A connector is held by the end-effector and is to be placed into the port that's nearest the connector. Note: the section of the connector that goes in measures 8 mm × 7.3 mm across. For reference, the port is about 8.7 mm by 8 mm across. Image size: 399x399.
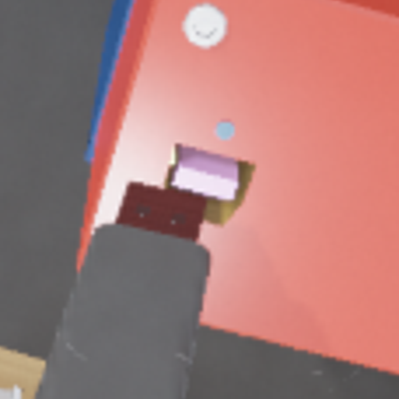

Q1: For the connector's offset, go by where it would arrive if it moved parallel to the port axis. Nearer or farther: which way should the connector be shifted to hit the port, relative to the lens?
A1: Farther
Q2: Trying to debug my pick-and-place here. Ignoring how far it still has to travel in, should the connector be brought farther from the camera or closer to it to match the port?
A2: Farther
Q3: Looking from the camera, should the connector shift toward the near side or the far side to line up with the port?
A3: Far side
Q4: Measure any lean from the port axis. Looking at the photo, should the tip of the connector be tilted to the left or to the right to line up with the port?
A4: To the left.
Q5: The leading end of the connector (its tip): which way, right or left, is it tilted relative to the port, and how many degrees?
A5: Right, 6°
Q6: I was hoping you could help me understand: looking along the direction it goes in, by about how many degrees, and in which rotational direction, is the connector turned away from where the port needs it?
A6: 5° counterclockwise
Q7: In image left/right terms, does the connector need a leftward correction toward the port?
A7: No
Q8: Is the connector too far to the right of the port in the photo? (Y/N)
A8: N
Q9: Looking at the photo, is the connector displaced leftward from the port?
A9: Yes
